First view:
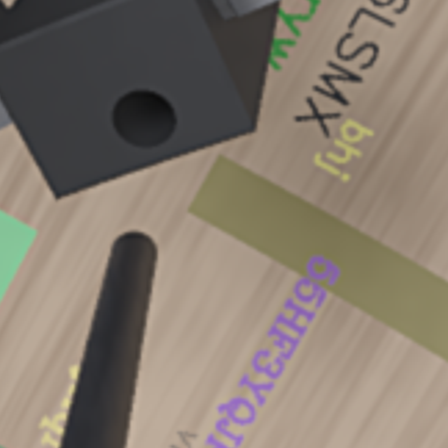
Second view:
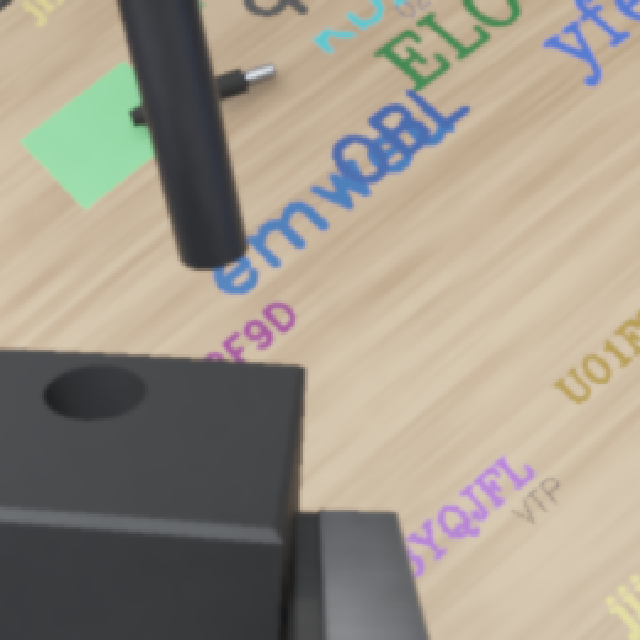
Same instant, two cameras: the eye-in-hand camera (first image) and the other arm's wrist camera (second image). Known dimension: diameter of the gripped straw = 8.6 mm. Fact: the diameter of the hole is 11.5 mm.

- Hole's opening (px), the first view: [144, 119]
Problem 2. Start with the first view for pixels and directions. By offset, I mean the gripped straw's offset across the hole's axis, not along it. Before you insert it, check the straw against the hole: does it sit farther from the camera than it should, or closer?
Farther
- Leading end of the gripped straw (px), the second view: [213, 251]
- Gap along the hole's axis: 8 mm
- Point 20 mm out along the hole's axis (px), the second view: [83, 226]
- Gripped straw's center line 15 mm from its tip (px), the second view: [189, 143]
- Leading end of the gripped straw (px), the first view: [134, 253]
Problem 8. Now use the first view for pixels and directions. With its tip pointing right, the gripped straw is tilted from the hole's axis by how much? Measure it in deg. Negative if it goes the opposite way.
-1
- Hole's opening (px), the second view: [94, 391]
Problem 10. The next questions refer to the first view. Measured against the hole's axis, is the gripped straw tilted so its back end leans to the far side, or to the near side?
Near side
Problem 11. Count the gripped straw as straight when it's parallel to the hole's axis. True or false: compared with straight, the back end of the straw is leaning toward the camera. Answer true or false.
true
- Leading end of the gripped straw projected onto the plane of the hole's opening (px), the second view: [213, 308]
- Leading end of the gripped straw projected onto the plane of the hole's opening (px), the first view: [140, 231]
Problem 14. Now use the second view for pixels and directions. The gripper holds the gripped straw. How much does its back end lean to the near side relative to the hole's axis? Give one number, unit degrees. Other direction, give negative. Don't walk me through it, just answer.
7
